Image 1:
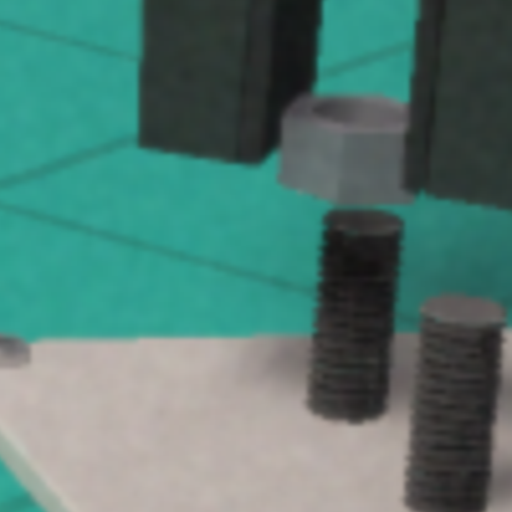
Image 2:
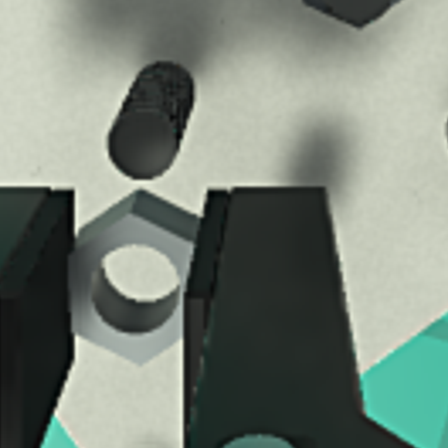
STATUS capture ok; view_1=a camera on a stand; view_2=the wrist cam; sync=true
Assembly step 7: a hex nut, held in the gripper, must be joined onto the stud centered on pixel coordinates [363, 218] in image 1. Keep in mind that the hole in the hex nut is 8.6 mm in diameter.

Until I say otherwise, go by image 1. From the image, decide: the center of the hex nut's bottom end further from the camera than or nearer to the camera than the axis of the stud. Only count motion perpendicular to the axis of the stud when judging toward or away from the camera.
Nearer
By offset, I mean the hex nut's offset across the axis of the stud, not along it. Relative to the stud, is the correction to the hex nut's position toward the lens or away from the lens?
Away from the lens
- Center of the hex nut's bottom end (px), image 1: (353, 184)
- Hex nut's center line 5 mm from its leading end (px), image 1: (358, 132)
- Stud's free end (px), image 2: (142, 144)
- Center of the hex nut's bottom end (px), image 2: (145, 258)
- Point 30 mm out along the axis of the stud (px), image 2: (90, 271)
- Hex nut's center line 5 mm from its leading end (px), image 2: (138, 281)
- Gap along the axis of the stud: 6 mm
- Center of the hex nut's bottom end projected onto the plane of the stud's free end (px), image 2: (153, 233)
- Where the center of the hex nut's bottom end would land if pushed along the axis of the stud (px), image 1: (347, 246)
